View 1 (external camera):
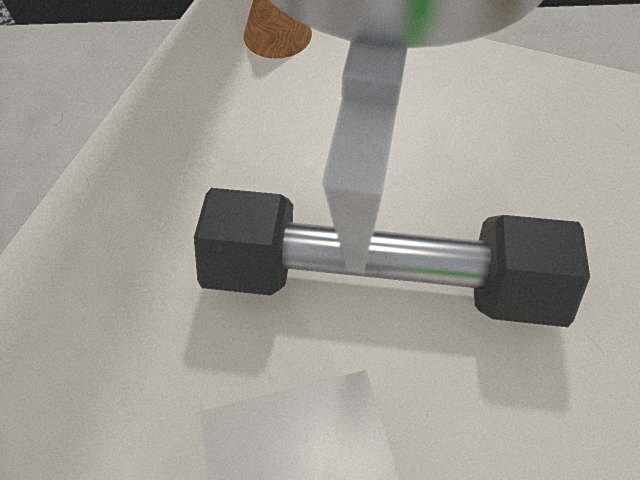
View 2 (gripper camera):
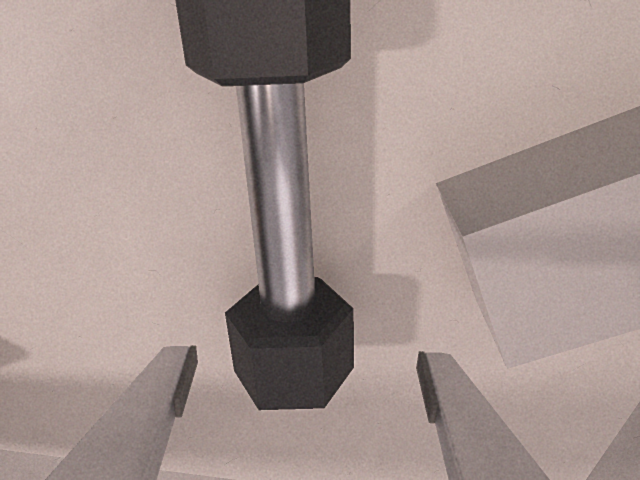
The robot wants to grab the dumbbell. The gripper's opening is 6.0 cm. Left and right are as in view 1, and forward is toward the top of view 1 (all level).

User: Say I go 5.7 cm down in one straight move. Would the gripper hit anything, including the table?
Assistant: No.
